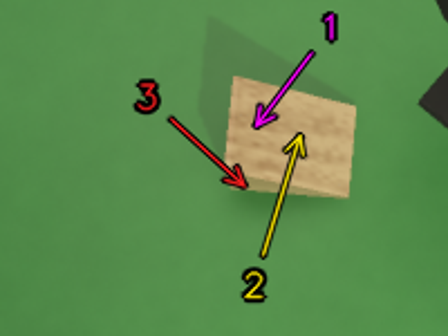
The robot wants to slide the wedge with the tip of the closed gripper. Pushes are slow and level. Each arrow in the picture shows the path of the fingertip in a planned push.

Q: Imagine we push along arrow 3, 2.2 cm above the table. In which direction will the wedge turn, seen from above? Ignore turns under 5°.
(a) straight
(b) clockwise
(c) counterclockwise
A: c
